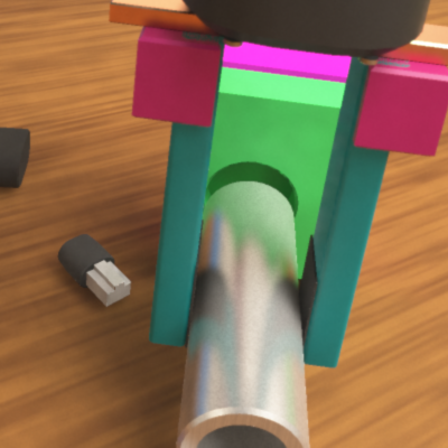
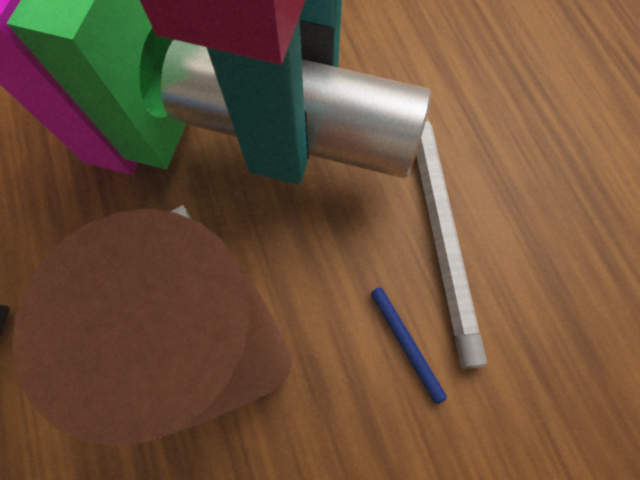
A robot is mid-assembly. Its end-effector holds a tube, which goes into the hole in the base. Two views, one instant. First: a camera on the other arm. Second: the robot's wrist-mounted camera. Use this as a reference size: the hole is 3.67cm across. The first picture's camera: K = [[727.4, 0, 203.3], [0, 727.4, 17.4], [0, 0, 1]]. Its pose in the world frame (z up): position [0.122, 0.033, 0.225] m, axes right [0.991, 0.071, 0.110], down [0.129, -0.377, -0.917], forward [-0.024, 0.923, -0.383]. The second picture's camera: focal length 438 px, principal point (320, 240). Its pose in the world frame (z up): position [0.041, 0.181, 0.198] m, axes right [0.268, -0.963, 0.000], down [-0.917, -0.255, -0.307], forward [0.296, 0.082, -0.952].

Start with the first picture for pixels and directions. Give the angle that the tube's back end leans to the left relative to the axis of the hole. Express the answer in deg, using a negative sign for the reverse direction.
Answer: 0
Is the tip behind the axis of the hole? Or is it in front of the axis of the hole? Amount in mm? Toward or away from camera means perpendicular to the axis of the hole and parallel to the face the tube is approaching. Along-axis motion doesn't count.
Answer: 2.8 mm behind
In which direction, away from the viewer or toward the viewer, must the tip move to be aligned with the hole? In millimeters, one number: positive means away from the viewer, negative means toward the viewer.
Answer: -2.8
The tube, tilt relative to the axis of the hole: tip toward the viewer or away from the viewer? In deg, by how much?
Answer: 0°
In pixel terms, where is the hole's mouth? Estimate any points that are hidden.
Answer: (249, 202)
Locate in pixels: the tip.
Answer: (248, 219)
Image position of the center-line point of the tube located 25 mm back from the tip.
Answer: (247, 263)
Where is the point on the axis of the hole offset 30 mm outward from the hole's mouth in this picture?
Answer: (248, 253)
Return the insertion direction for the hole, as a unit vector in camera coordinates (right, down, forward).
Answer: [0.07, -0.38, 0.92]
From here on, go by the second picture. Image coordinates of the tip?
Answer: (182, 78)
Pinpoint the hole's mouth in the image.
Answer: (165, 70)
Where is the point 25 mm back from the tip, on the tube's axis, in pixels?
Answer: (239, 92)
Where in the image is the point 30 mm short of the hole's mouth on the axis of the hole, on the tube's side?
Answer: (233, 86)
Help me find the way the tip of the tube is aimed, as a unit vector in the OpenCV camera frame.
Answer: [-0.96, -0.26, 0.08]
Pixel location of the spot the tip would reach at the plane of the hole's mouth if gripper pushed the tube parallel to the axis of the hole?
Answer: (167, 75)
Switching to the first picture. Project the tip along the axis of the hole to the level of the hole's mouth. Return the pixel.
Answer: (248, 208)
